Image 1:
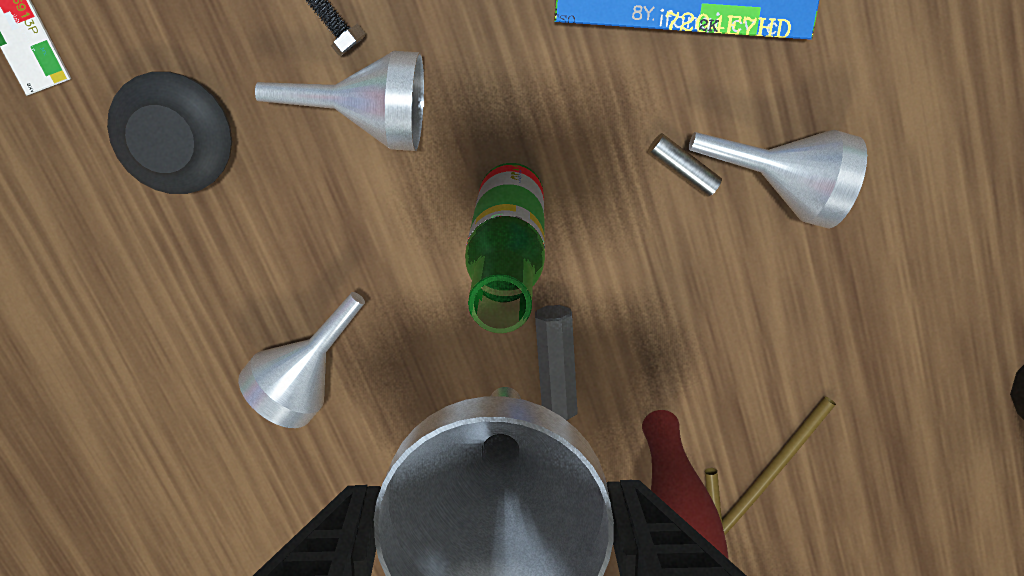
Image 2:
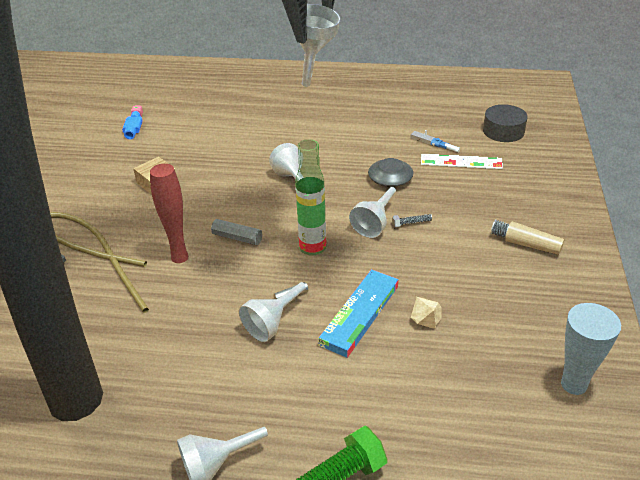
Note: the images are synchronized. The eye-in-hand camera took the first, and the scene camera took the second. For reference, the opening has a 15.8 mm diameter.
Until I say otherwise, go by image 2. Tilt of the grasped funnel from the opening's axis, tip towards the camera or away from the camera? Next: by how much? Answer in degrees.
Away, 6°
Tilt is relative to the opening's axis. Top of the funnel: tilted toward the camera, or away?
Toward
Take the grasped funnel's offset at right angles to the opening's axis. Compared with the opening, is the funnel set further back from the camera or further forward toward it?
Further forward
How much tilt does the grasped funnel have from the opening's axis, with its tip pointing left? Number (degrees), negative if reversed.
9
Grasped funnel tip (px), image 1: [505, 402]
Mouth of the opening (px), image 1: [500, 304]
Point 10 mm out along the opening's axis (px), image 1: [498, 318]
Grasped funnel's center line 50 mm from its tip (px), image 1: [496, 494]
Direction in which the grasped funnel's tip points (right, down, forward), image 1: [0.02, -0.19, 0.98]
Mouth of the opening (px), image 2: [308, 144]
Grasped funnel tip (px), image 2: [305, 84]
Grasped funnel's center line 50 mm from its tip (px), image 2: [313, 31]
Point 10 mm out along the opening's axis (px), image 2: [307, 135]
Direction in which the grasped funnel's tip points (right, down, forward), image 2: [-0.14, 0.70, 0.70]
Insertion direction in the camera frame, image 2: [0.03, 0.76, 0.64]
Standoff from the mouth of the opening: 63.6 mm
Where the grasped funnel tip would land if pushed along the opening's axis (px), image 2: [308, 147]
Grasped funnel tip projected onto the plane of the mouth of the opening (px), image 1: [512, 297]
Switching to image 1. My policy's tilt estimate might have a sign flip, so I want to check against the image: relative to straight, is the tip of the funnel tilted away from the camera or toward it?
The tip is tilted away from the camera.
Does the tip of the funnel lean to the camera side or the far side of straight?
It leans to the far side, by 11°.
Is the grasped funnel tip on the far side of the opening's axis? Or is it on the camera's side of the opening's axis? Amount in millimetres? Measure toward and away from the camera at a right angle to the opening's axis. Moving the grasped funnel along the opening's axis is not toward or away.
Camera's side, 2.8 mm
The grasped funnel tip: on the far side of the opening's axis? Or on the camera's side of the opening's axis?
Camera's side
